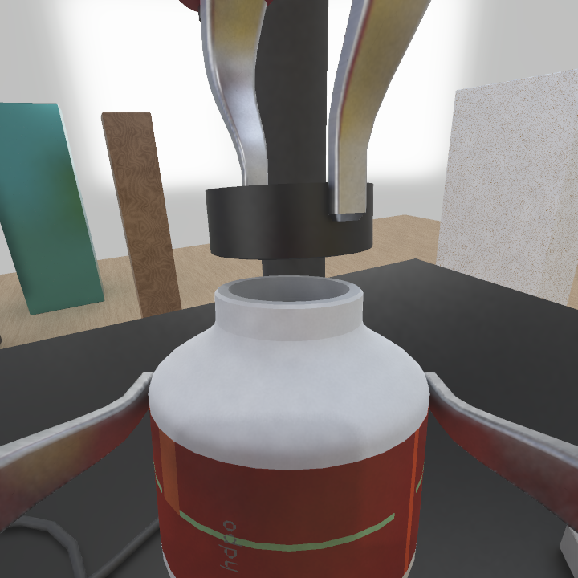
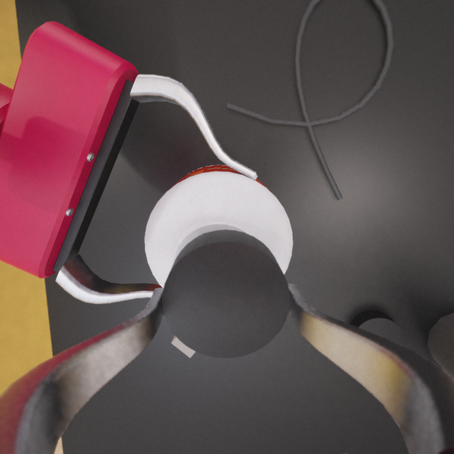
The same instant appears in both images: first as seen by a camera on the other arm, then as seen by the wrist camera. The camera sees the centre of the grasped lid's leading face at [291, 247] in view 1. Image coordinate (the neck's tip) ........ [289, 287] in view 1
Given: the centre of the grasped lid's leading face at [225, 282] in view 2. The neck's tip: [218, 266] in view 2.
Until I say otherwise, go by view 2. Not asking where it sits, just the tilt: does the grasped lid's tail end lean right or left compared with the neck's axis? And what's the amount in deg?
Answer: 0°

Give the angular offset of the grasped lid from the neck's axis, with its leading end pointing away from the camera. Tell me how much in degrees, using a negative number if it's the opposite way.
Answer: 3

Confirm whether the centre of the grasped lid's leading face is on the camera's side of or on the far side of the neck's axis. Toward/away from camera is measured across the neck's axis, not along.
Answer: Far side

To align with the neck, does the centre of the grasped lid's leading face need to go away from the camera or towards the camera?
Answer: Towards

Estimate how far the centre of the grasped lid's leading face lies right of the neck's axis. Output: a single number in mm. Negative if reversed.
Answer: 3.5

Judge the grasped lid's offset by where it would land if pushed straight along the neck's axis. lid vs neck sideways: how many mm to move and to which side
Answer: 3.5 mm, left
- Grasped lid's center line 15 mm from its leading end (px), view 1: [289, 202]
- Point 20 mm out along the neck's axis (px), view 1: [289, 226]
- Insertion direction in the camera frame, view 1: [0.00, 0.98, 0.21]
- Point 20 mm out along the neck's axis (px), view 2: [218, 285]
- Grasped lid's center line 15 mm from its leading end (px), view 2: [226, 297]
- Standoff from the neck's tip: 12.8 mm
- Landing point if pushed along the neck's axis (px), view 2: [225, 271]
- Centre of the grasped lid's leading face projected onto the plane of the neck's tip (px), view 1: [291, 284]
